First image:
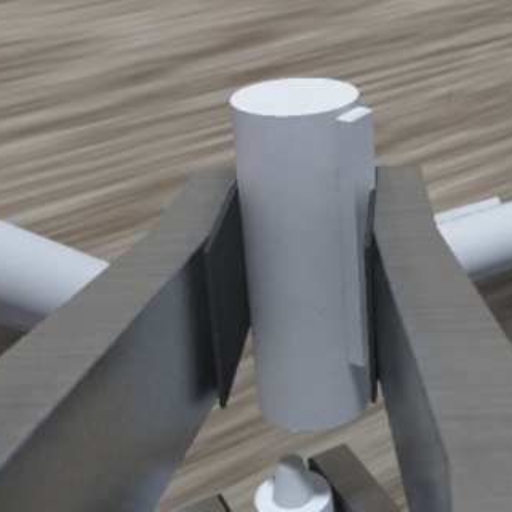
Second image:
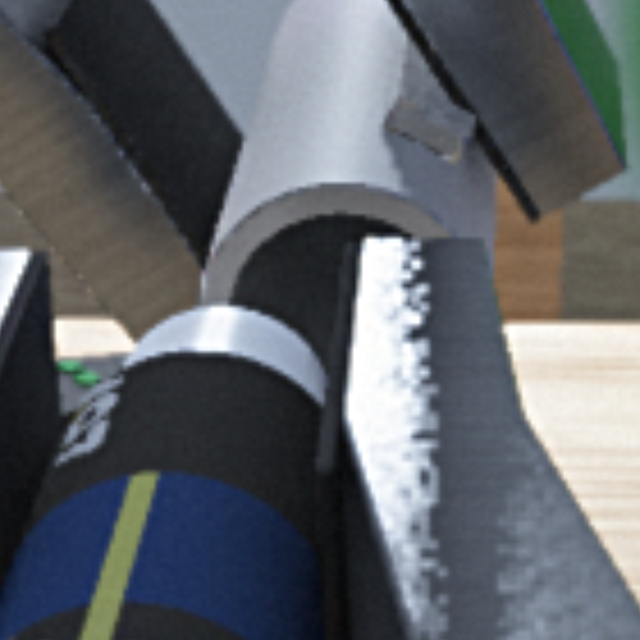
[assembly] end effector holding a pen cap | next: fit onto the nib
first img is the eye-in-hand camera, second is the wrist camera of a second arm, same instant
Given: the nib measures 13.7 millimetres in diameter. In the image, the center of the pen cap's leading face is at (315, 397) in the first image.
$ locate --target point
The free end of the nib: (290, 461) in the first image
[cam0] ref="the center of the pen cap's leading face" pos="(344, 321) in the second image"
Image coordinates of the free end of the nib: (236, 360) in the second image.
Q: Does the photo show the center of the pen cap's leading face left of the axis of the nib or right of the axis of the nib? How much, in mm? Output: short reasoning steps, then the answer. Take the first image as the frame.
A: Leading end at (315, 397), nib at (290, 461)
Gap along the axis ≈ 9.1 mm
Pushed straight on, it lands at (318, 444)
Its miss has a component of 29.5 px right
Scale that way ≈ 6.19 px/mm
Offset = 29.5 / 6.19 = 4.8 mm
So: Right, 4.8 mm
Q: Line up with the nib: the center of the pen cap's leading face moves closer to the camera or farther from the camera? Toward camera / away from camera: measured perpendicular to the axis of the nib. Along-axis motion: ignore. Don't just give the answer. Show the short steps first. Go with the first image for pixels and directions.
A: The first image: leading end at (315, 397), nib at (290, 461)
The second image: leading end at (344, 321), nib at (236, 360)
Let g be the gap along the axis, d the offset away from the first image's camera, and s the offset to the right in the first image
s ≈ 4.8 mm
In the first image it looks 9.3 mm out along the axis: 0.79 g + 0.61 d - 0.01 s = 9.3
In the second image it looks 3.9 mm out along the axis: 0.42 g - 0.72 d + 0.56 s = 3.9
Solving: g = 9.1 mm, d = 3.6 mm
So: Closer
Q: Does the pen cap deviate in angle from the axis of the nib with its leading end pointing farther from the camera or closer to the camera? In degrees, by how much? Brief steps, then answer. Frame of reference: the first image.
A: If it were straight, the pen cap would be seen about 56° from end-on
It's seen about 56° from end-on
Its back end leans 56 - 56 = 0°
So: 0°
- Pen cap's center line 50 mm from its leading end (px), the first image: (295, 106)
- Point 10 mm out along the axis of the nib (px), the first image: (286, 409)
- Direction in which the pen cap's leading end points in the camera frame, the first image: [0.01, 0.94, 0.33]
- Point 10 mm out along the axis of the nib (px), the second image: (252, 295)
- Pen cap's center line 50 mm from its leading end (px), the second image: (385, 76)
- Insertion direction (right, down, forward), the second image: [0.02, 0.33, -0.94]
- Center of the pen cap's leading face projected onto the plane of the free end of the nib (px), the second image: (333, 381)
